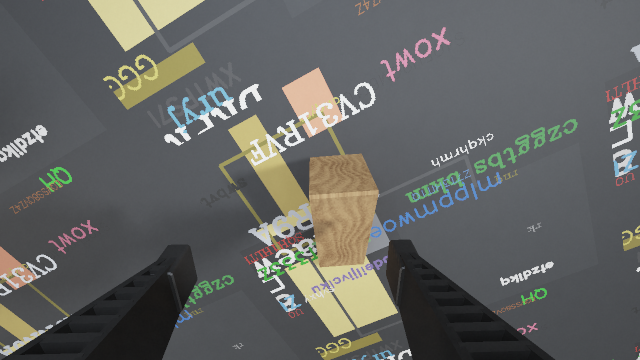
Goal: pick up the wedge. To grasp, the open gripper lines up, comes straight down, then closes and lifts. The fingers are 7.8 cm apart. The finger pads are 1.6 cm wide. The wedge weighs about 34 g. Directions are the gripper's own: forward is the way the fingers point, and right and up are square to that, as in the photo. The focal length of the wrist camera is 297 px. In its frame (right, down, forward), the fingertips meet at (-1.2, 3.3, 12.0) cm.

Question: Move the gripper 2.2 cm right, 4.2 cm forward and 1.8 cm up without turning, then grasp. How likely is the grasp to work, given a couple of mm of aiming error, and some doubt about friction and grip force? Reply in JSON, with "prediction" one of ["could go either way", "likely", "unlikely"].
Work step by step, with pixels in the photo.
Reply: Open fingertips: (260, 179) and (413, 176)
Their height above the table: 2.0 cm
Way in: clear.
The fingers overlap it by 2.7 cm from their tips.
Width at the pads: 2.9 cm
Once gripped, the pads press on it head-on.
Weight: about 34 g
Center of mass: (340, 211), 2.4 cm horizontally from the middle of where it's gripped
The pads can hold that.
Answer: {"prediction": "likely"}
